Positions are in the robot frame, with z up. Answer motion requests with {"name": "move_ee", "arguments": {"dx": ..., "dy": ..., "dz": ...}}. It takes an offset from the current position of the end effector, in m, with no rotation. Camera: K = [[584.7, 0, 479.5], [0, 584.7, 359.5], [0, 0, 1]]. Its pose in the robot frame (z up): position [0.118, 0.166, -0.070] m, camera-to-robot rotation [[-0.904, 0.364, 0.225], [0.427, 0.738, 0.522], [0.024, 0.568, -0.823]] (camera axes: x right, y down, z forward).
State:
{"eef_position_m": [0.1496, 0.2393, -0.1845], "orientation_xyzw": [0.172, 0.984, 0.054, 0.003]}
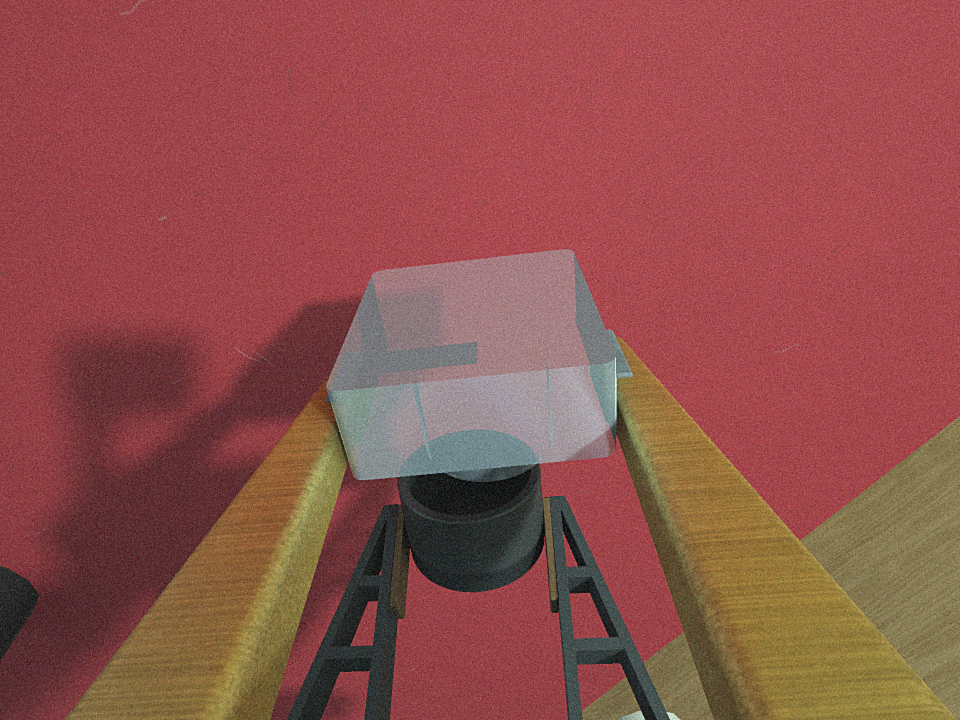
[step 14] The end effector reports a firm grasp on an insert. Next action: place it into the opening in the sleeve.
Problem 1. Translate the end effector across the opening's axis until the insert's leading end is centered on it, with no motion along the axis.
{"name": "move_ee", "arguments": {"dx": 0.0058, "dy": -0.0021, "dz": -0.0003}}
